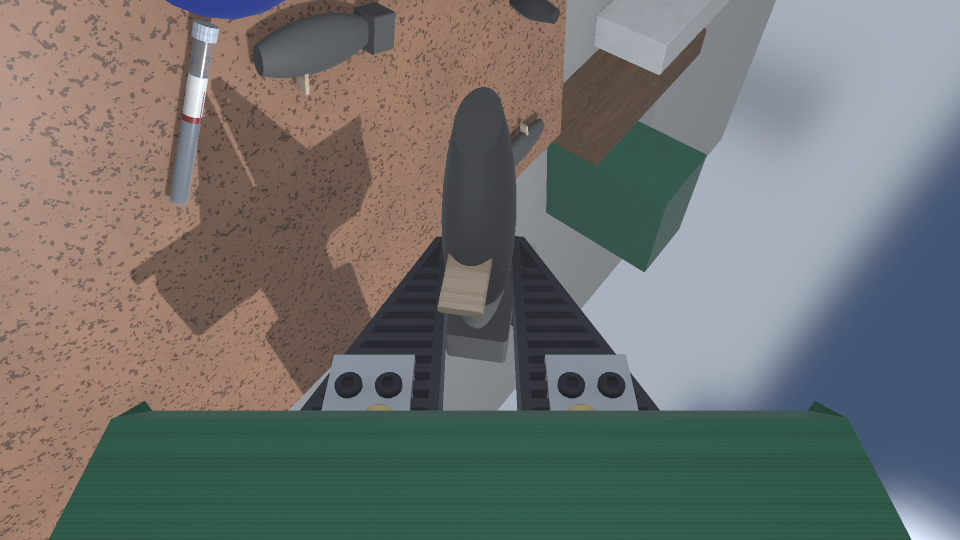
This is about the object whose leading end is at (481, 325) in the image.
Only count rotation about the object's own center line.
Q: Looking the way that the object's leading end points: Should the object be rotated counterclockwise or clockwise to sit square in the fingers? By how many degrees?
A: 8.7 degrees counterclockwise
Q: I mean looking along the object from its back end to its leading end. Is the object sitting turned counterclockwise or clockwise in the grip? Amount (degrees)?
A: 8.7 degrees clockwise
